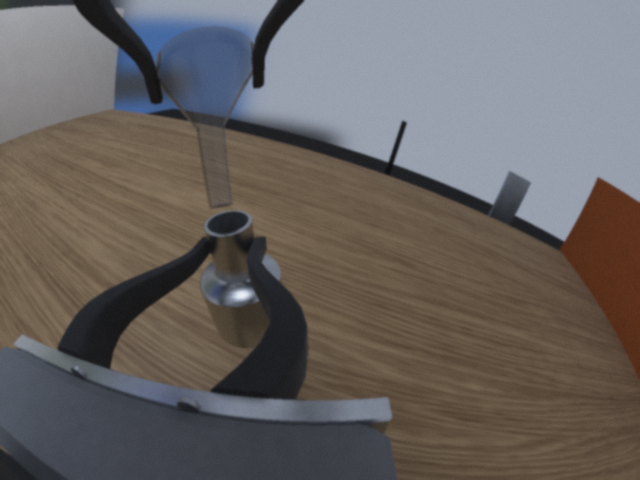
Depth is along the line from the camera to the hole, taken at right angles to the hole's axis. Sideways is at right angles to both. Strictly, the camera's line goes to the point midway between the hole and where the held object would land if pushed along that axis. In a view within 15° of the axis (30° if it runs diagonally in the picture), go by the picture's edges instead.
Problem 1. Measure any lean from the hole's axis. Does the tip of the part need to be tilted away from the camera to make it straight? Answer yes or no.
yes
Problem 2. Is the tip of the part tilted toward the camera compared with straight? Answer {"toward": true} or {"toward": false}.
{"toward": true}
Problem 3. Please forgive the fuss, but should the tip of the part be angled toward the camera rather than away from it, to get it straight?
No
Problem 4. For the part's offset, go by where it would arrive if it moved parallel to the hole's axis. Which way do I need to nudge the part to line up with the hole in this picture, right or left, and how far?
Right, 1.6 mm
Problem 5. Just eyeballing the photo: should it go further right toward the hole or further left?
It should go further right.
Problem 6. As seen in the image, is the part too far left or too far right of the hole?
Too far left
